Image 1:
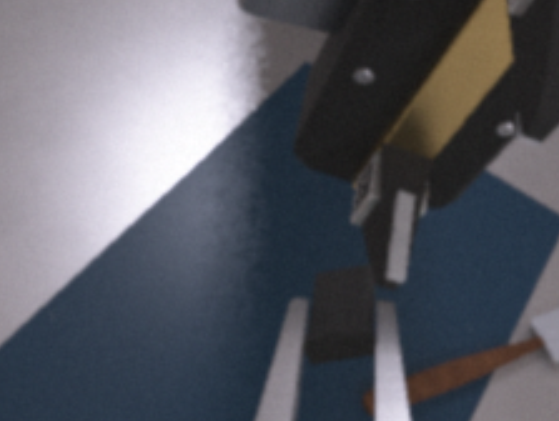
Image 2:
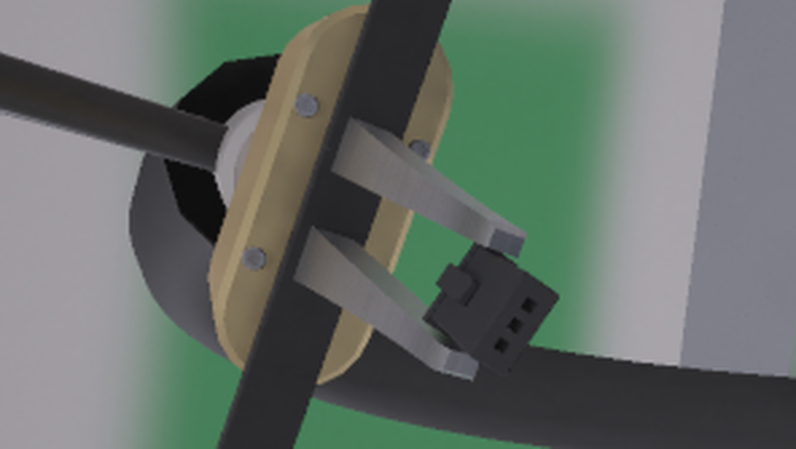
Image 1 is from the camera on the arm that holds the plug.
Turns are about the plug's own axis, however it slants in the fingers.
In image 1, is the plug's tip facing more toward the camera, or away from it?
Away
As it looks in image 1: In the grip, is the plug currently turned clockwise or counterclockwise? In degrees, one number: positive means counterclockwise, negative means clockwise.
+15
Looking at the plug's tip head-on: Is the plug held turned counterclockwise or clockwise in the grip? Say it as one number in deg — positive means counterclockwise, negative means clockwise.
-15
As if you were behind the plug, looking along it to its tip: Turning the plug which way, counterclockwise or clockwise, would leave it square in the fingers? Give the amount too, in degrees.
15° clockwise
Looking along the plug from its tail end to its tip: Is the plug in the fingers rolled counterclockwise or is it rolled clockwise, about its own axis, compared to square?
Counterclockwise
